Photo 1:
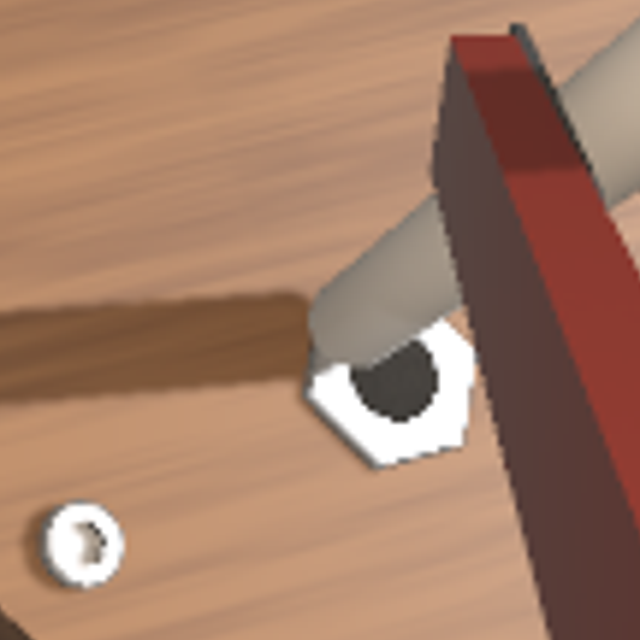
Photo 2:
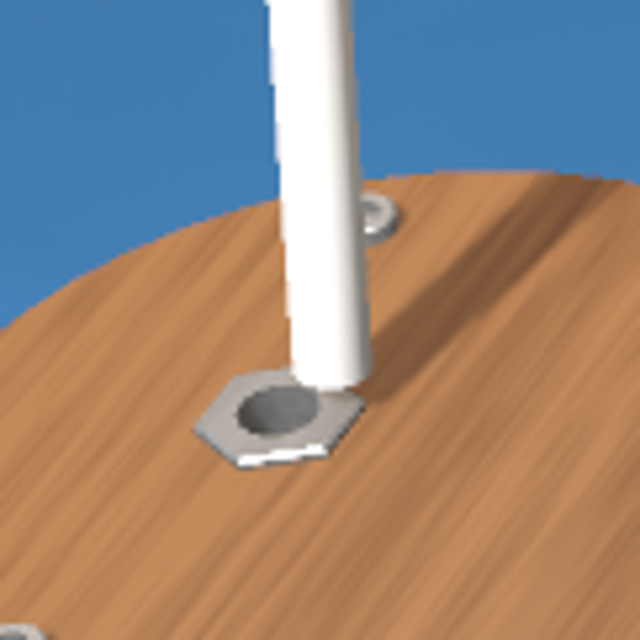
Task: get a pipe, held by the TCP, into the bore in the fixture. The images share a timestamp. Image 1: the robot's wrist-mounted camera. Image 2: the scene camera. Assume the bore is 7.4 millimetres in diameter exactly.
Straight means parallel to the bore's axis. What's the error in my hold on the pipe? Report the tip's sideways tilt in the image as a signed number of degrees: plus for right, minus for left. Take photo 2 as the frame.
-7°
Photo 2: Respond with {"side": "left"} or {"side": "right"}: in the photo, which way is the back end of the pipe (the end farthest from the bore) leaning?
{"side": "right"}
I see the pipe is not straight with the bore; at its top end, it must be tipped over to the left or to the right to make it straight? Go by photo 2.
It must be tipped to the left.
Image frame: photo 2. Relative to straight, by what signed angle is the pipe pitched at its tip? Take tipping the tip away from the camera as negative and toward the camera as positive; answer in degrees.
+4°
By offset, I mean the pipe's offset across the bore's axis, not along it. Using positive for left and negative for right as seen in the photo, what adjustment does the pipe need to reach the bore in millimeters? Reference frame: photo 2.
+5.3 mm
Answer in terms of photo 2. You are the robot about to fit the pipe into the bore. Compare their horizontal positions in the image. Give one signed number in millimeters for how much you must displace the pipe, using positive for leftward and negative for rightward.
+5.3 mm
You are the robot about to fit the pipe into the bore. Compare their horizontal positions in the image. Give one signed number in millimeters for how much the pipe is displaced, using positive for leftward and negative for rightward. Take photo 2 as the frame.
-5.3 mm
